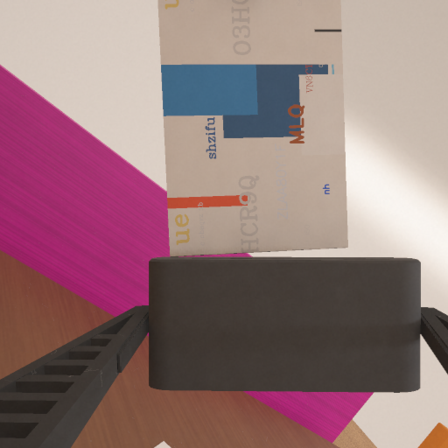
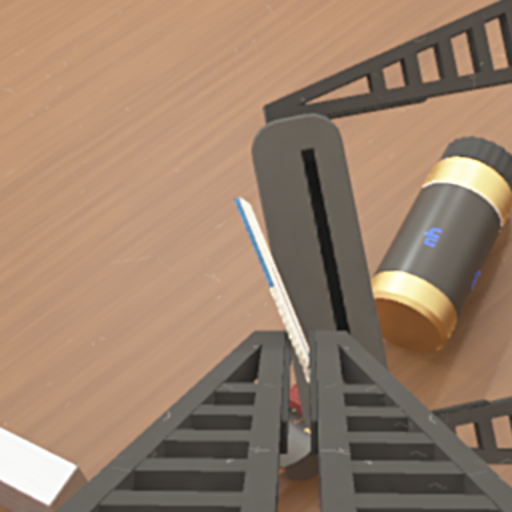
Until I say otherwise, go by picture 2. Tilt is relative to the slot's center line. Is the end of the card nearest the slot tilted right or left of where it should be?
left

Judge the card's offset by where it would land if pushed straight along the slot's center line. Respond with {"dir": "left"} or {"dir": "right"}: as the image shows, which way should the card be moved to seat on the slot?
{"dir": "right"}

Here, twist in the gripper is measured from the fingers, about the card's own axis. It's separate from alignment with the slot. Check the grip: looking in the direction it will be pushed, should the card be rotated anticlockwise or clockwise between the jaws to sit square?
It should be rotated clockwise between the jaws.

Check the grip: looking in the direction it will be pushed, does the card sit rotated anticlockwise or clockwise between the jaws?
It sits rotated anticlockwise between the jaws.

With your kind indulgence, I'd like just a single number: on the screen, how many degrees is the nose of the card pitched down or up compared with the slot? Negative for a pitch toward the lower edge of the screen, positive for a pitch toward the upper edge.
+2°

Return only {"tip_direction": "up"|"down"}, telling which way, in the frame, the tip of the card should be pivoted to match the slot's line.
{"tip_direction": "down"}

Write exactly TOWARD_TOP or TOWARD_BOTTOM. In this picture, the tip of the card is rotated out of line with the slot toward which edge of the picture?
TOWARD_TOP

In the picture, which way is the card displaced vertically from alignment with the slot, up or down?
Down

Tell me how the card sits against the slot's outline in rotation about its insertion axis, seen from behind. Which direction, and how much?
Counterclockwise, 11 degrees

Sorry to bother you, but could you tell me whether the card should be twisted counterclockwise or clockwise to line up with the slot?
Clockwise

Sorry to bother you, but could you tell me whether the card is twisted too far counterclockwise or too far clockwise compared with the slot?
Counterclockwise
